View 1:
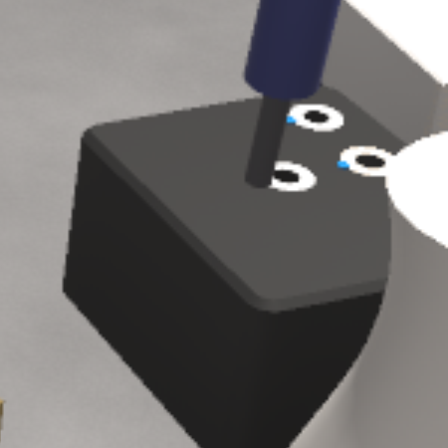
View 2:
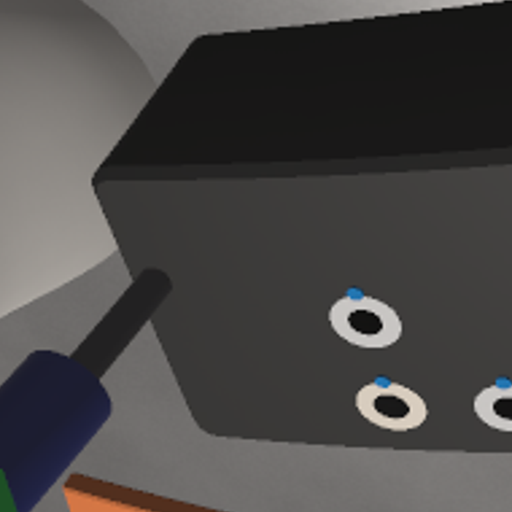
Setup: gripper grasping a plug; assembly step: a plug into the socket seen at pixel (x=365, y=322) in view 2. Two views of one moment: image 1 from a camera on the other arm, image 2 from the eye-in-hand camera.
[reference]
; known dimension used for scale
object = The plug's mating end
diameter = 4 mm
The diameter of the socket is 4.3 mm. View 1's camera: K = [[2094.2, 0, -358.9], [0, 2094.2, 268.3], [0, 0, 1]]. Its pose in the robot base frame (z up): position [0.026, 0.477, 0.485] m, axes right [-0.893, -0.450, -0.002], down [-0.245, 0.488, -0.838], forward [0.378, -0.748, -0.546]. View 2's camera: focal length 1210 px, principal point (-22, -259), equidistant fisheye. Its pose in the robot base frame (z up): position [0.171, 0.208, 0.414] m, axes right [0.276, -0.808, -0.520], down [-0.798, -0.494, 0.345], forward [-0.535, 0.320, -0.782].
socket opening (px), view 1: (286, 176)
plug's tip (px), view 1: (257, 182)
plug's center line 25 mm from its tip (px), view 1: (291, 37)
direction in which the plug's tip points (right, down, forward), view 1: [-0.01, 0.78, 0.62]
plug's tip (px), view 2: (159, 277)
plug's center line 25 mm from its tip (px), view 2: (28, 433)
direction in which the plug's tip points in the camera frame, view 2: [0.60, -0.34, 0.73]
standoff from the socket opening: 1.1 cm
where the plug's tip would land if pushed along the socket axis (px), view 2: (200, 213)
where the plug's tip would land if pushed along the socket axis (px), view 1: (245, 248)
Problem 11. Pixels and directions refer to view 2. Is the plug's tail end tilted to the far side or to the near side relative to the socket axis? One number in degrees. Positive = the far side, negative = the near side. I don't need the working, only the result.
2
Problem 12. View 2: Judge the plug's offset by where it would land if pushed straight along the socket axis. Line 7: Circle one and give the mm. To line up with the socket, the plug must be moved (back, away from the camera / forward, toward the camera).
Back, away from the camera, 5 mm
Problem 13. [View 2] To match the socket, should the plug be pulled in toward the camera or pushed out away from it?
Pushed out
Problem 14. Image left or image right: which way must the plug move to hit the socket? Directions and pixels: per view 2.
Image right
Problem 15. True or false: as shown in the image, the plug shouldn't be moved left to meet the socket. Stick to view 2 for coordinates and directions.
True
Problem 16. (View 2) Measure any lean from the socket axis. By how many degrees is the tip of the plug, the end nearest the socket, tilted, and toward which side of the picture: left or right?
5° to the right
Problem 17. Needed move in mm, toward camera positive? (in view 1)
-24 mm
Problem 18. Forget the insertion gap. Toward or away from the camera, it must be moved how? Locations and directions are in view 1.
Away from the camera
